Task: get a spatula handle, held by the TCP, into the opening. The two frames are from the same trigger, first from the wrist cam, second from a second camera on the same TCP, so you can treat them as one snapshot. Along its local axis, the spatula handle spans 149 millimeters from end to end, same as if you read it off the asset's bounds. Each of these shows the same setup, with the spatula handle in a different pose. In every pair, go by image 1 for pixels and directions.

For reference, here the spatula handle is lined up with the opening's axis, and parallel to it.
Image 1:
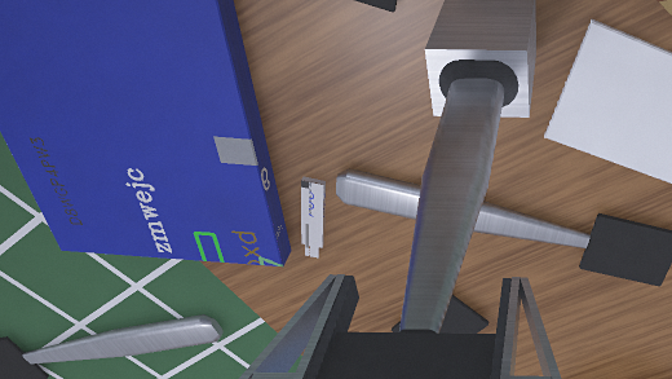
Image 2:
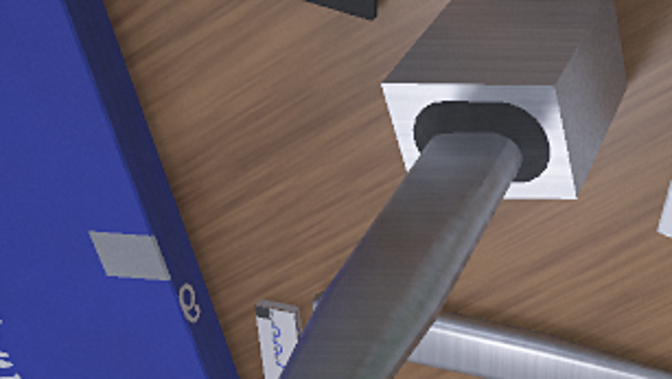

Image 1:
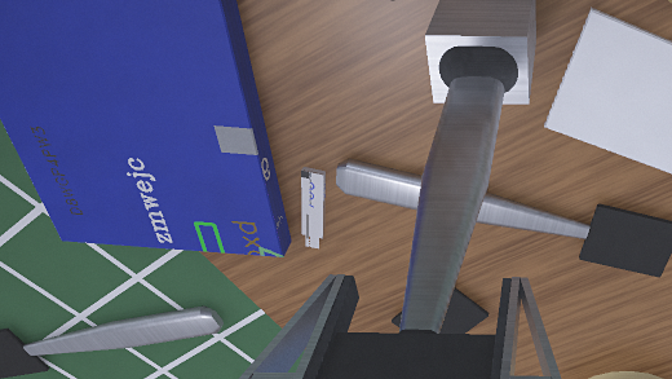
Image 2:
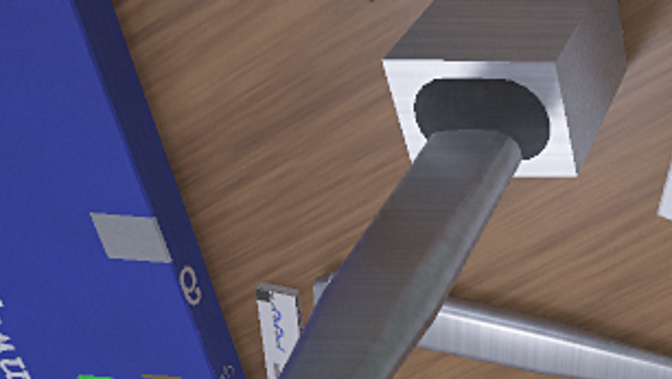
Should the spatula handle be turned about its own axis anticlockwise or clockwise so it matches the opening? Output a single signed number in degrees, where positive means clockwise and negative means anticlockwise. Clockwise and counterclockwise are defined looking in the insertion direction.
0
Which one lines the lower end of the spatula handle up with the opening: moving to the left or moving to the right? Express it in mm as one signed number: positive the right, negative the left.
-0.8
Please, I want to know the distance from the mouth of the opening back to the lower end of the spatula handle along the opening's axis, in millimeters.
3.9 mm

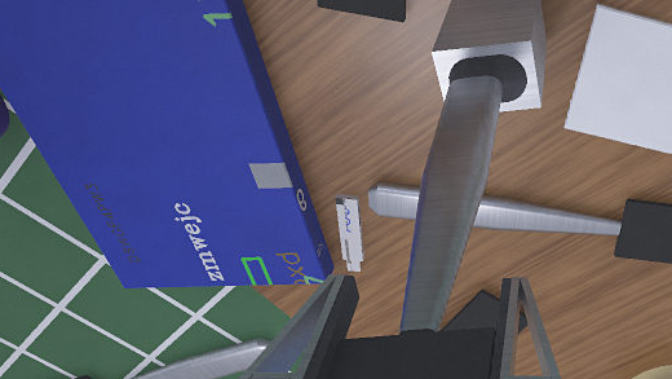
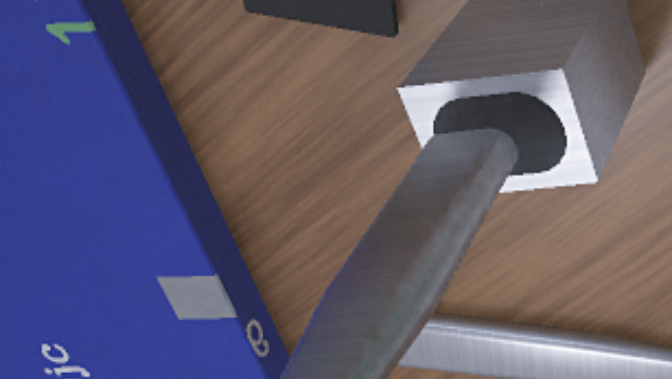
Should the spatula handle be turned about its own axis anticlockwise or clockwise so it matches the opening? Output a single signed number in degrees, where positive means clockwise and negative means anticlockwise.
0
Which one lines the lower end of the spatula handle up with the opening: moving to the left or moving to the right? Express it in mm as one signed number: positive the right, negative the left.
3.0
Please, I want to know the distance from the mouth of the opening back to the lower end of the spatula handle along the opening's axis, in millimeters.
3.5 mm

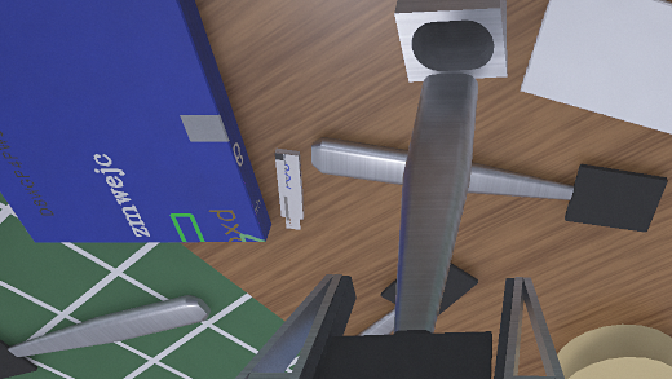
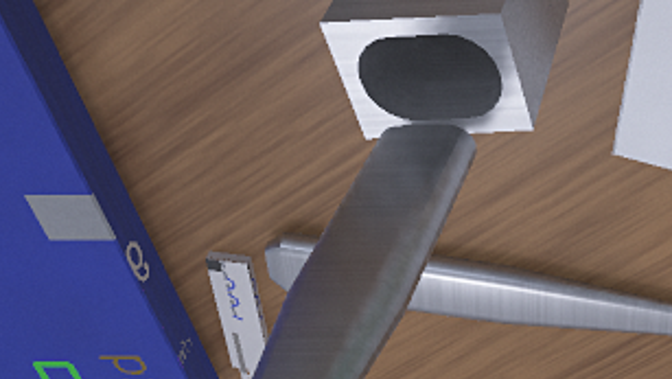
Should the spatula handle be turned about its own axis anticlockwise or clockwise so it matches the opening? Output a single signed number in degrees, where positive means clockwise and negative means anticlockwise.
-2
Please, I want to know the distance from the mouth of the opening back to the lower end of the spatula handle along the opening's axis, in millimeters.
3.4 mm
